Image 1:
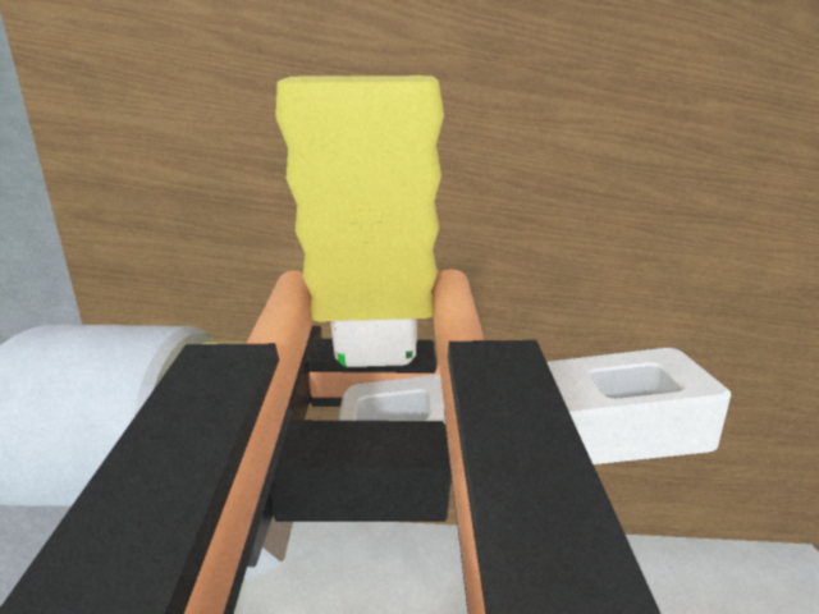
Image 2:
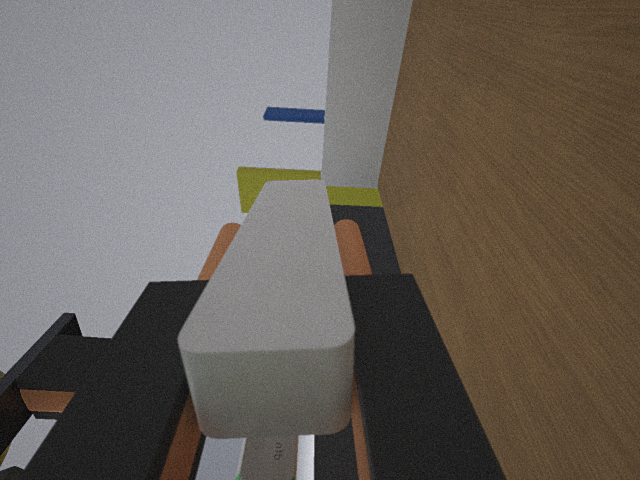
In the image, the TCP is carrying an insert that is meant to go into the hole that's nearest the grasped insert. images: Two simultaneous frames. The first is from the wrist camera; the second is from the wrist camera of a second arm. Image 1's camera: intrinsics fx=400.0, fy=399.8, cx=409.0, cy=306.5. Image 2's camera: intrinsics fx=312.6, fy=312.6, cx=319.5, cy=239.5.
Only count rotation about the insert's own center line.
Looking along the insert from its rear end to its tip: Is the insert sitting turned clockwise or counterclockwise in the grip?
Counterclockwise
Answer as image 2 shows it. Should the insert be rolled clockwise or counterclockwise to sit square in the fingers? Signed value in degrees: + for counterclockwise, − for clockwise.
2
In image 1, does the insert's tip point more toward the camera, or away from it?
Away
